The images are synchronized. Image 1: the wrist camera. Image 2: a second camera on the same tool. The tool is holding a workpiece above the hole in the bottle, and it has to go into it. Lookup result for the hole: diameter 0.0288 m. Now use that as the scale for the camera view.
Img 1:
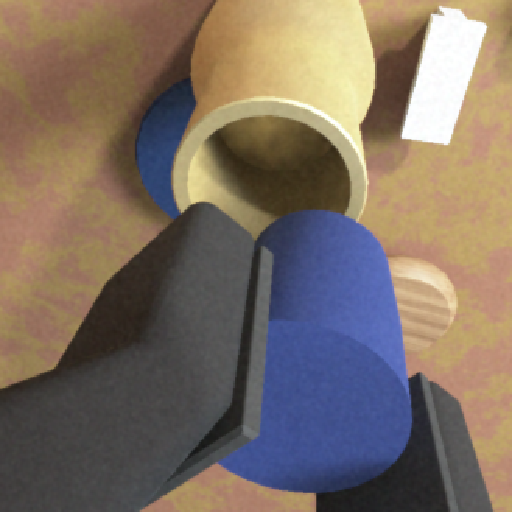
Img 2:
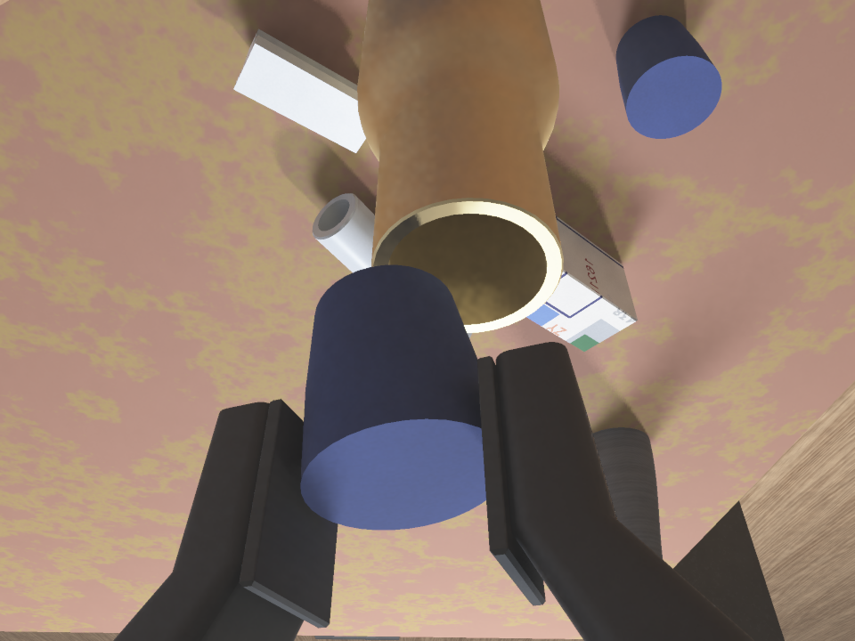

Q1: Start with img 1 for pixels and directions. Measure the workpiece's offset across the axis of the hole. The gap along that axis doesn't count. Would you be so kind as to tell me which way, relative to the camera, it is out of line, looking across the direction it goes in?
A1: Away from the camera

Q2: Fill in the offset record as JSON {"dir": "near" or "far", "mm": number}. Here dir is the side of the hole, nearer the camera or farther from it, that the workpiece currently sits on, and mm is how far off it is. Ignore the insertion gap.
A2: {"dir": "far", "mm": 11.5}

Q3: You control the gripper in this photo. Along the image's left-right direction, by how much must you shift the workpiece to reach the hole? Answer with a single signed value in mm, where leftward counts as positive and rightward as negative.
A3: +9.3 mm

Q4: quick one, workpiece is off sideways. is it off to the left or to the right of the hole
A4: to the right

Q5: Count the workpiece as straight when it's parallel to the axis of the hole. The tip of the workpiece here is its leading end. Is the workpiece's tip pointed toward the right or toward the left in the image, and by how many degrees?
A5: Toward the right, 6.7°

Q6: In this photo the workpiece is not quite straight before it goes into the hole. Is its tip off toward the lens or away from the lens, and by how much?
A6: Away from the lens, 5.5°

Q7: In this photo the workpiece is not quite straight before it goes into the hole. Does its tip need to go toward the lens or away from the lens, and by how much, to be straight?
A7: Toward the lens, 5.5°
